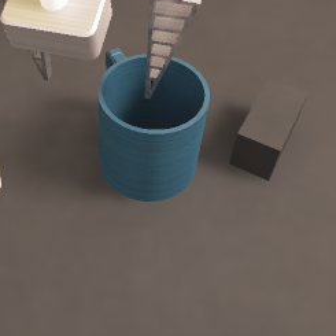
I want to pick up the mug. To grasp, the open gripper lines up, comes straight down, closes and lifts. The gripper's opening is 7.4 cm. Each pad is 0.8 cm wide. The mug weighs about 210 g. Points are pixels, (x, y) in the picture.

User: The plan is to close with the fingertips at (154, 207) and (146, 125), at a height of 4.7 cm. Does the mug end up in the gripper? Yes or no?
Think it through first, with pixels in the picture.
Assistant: Way in: clear.
The fingers overlap it by 3.6 cm from their tips.
Width at the pads: 0.4 cm
Once gripped, the pads press on it head-on.
Weight: about 210 g
Center of mass: (145, 128), 4.3 cm horizontally from the middle of where it's gripped
The pads can hold that.
Answer: Yes
